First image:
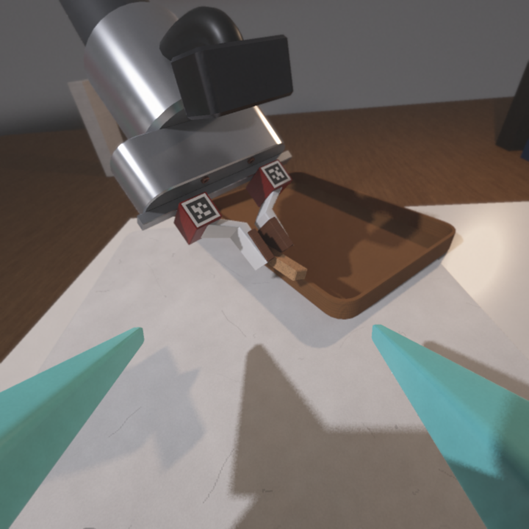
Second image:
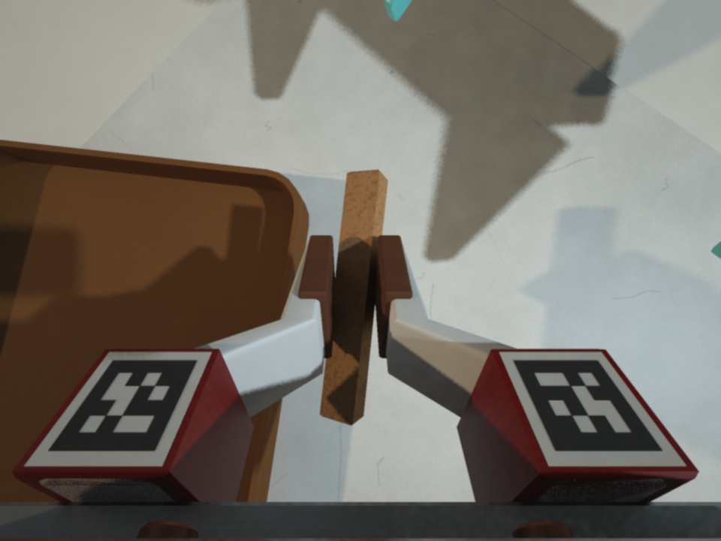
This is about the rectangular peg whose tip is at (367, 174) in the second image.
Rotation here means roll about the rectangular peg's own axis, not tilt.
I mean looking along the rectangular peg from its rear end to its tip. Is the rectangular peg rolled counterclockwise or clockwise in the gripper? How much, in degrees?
Counterclockwise, 25°
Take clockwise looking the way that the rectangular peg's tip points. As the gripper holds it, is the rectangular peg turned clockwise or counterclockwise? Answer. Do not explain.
Counterclockwise
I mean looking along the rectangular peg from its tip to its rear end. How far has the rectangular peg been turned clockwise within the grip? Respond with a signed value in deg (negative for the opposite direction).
+25
